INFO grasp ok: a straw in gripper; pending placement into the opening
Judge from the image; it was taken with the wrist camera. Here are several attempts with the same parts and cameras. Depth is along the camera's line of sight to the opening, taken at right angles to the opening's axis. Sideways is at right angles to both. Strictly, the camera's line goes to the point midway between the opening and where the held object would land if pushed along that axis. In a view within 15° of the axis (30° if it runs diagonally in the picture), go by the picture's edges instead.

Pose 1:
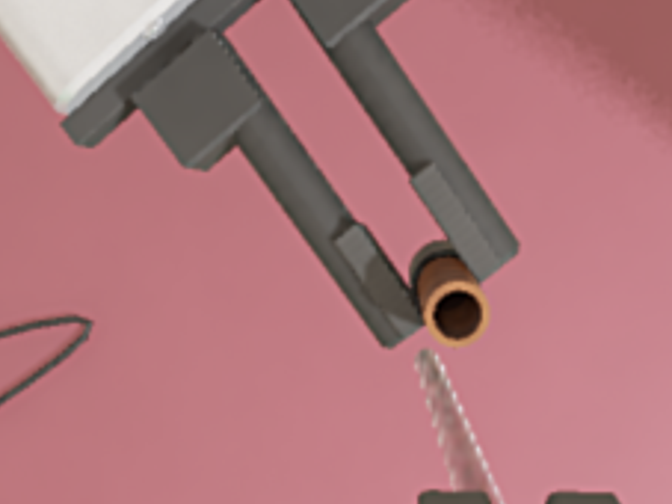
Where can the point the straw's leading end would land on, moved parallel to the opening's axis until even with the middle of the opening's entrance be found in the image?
(426, 359)

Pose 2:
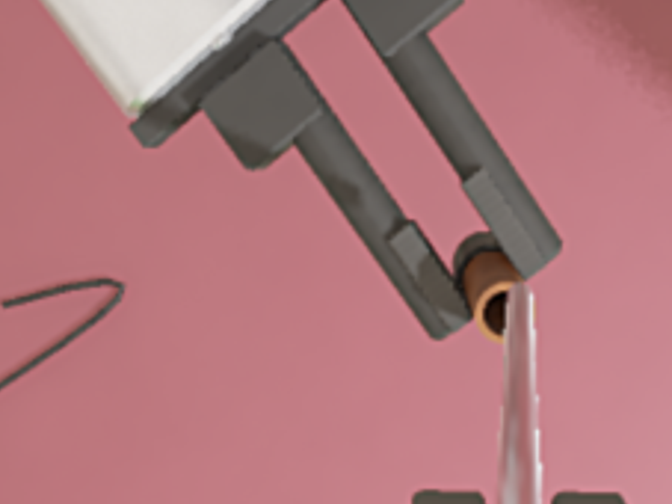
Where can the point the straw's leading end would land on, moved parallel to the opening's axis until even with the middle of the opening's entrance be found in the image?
(509, 275)

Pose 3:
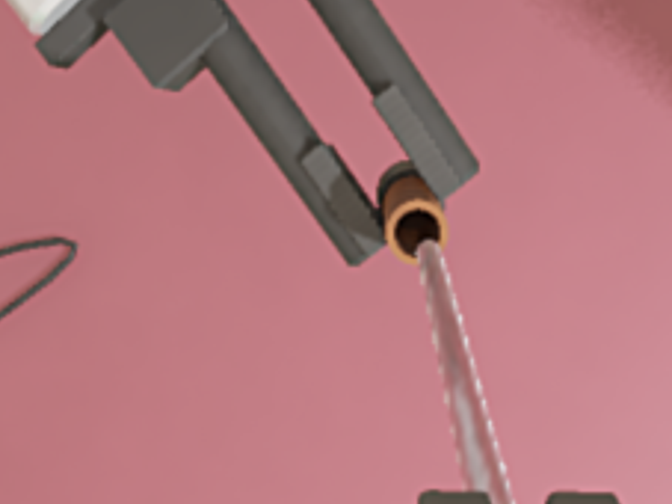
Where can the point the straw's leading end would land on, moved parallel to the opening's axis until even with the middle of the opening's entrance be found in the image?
(424, 234)
